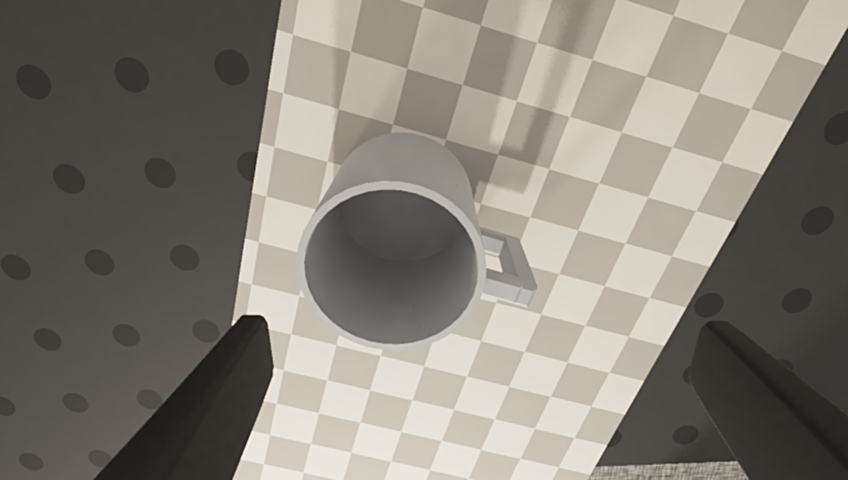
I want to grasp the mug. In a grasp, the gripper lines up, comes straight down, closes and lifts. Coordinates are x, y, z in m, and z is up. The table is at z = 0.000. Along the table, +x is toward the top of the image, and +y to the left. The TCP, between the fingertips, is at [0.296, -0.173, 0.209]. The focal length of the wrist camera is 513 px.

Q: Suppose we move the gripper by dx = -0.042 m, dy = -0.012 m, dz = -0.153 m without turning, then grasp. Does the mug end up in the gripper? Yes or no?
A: Yes

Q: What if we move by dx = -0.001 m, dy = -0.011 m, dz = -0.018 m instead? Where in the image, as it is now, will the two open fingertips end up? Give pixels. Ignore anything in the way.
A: [342, 299] and [703, 304]

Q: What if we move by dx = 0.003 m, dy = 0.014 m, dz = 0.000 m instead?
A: [194, 330] and [621, 336]

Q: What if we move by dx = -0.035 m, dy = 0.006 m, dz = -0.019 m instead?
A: [287, 414] and [606, 419]
